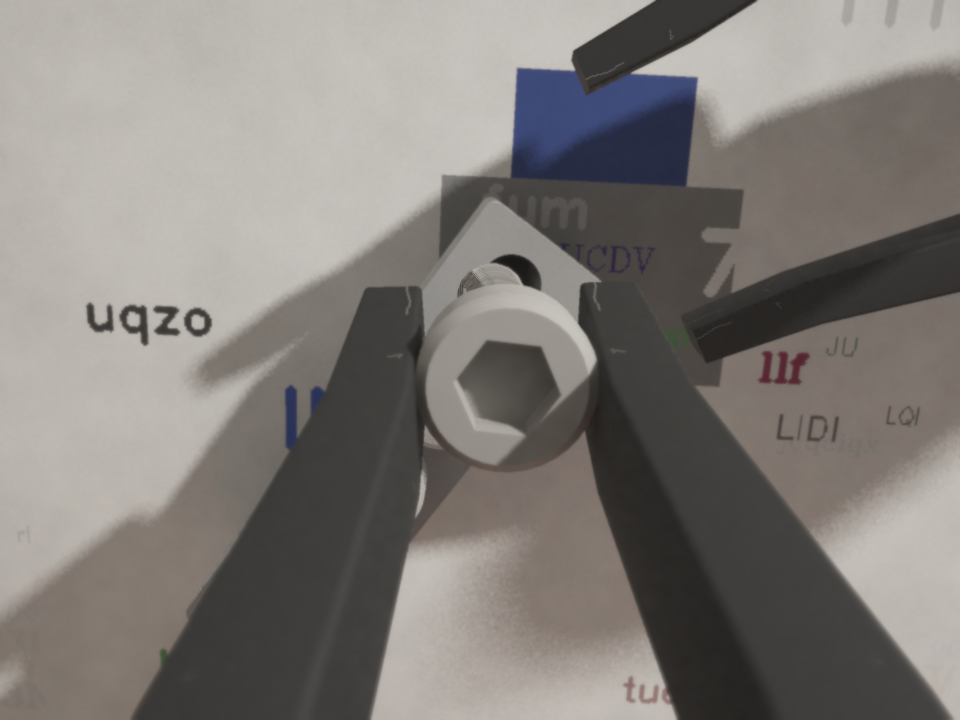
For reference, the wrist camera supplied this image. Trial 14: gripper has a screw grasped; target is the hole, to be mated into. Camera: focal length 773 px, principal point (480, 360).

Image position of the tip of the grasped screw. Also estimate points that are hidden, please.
(491, 296)
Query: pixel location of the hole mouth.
(511, 284)
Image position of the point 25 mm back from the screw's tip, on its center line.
(494, 315)
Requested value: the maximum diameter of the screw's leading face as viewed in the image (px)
62
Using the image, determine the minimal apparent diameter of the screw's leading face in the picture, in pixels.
61
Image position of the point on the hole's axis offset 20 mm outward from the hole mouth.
(514, 296)
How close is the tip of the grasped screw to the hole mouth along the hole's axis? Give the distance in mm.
Hard to tell when looking along the axis: probably 20 to 42 mm. A side view would help.
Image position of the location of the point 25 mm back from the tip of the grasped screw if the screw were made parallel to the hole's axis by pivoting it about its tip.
(494, 315)
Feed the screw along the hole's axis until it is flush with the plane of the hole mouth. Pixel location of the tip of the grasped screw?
(489, 281)
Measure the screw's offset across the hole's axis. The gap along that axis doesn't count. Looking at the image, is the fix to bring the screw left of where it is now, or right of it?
The fix is to bring it right.
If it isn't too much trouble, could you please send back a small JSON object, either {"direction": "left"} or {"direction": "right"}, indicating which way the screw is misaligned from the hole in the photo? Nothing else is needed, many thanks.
{"direction": "left"}
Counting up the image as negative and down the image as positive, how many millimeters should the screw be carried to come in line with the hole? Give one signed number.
+0.9 mm
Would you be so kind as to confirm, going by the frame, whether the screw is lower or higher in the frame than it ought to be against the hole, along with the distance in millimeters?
Higher, 0.9 mm
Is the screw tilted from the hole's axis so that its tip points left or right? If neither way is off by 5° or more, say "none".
none
